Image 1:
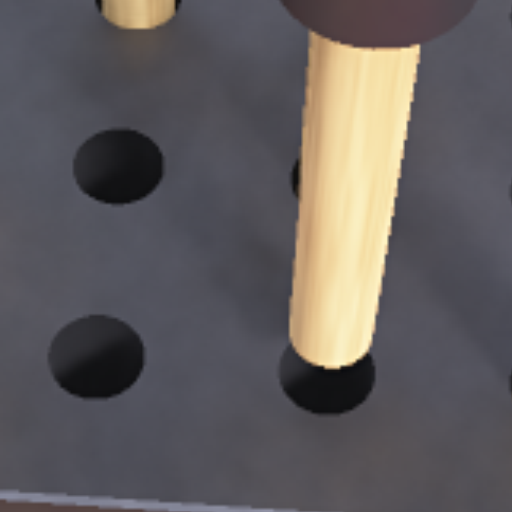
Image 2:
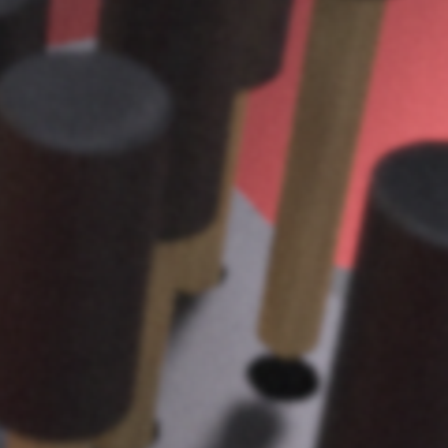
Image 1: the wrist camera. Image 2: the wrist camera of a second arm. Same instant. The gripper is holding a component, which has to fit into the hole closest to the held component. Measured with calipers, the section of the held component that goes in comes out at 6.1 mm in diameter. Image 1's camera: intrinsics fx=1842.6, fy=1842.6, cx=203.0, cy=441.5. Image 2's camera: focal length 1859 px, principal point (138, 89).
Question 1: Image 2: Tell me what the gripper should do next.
It's lined up and straight, so slide it straight in.
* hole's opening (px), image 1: (326, 372)
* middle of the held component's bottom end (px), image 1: (330, 330)
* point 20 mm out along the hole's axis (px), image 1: (345, 226)
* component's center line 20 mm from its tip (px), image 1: (350, 172)
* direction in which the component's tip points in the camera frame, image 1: [0.00, 0.44, 0.90]
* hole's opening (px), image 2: (283, 377)
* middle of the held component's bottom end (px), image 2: (287, 335)
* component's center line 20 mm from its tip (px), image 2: (320, 157)
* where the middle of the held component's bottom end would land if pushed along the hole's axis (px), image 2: (279, 379)
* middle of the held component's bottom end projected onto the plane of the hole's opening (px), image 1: (326, 366)
